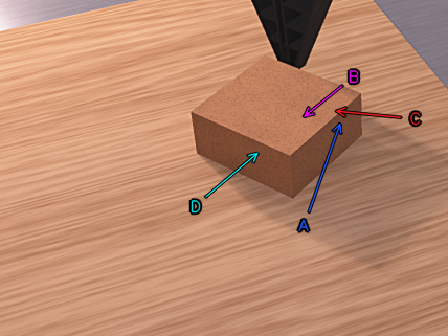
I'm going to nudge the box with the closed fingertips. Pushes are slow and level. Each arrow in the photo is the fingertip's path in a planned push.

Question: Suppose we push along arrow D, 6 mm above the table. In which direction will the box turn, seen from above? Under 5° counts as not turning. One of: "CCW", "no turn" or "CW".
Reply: no turn
